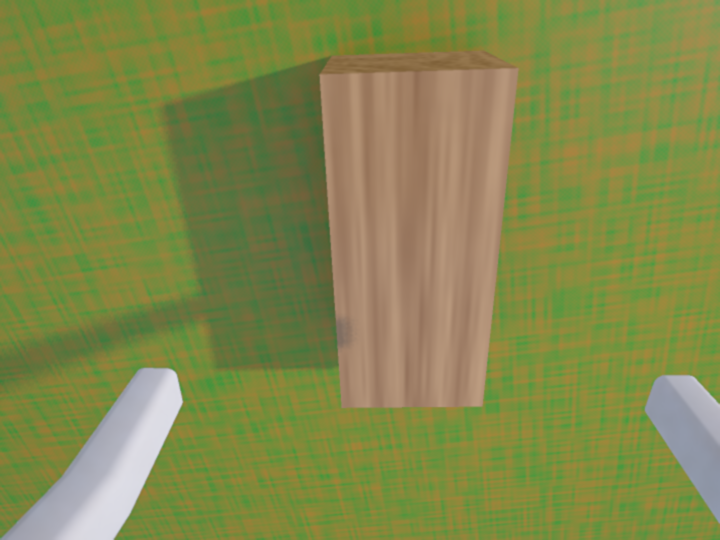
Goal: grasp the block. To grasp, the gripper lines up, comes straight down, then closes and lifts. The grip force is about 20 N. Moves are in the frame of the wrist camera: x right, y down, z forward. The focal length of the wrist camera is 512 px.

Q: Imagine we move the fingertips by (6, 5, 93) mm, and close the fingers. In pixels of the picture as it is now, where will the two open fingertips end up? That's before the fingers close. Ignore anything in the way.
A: (273, 349) and (536, 353)

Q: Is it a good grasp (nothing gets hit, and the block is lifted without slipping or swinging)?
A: Yes.
